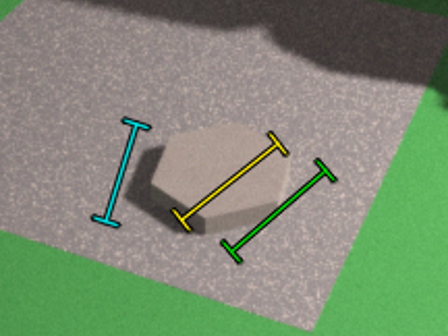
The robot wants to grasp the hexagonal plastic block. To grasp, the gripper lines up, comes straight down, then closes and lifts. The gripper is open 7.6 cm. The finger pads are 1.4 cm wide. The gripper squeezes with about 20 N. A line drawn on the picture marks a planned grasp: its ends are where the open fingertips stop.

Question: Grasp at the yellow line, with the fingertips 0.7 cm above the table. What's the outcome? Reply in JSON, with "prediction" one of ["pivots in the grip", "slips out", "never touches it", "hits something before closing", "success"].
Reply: {"prediction": "success"}
